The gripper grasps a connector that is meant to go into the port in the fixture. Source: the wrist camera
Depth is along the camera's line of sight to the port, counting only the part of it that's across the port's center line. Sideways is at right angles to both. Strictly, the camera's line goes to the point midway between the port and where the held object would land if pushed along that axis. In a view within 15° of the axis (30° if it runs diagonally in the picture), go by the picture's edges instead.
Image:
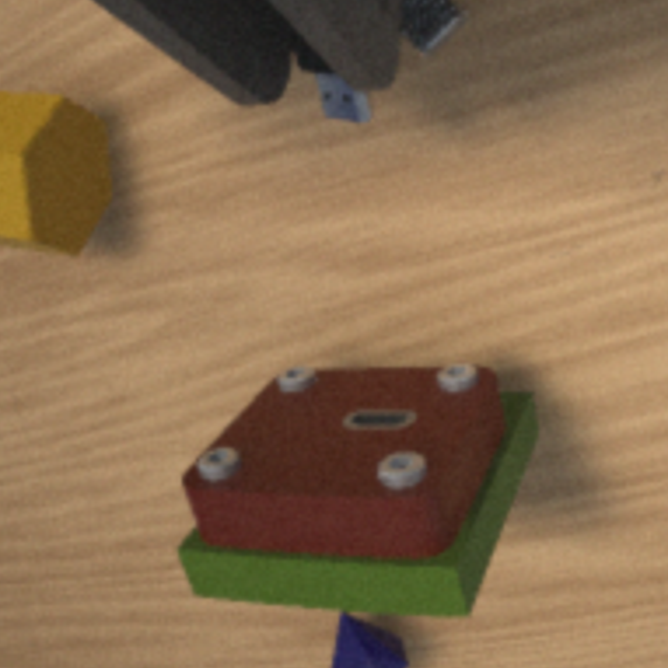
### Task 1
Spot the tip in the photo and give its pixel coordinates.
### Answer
(349, 117)
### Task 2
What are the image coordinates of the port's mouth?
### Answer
(379, 419)
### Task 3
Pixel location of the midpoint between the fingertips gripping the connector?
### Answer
(334, 35)
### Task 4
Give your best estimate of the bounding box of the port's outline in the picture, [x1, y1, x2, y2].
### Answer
[350, 414, 408, 424]
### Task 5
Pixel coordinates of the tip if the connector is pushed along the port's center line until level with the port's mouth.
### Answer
(405, 421)
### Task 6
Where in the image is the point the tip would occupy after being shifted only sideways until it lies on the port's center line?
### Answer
(321, 119)
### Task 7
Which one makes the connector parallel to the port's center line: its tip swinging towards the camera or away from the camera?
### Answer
towards
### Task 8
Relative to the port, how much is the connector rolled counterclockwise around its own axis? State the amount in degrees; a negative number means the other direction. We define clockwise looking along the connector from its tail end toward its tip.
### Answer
-24
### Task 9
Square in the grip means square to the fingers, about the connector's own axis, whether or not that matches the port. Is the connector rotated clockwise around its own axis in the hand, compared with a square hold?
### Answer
yes
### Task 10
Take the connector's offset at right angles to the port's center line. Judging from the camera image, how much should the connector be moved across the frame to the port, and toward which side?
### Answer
3.6 mm toward the left
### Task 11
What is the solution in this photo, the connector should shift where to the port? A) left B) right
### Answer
A
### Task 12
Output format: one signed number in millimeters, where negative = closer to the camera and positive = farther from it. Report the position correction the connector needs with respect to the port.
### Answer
2.5
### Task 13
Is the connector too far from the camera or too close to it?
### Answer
Too close to the camera, by 2.5 mm.
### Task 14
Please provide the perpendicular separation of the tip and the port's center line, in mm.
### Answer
4.3
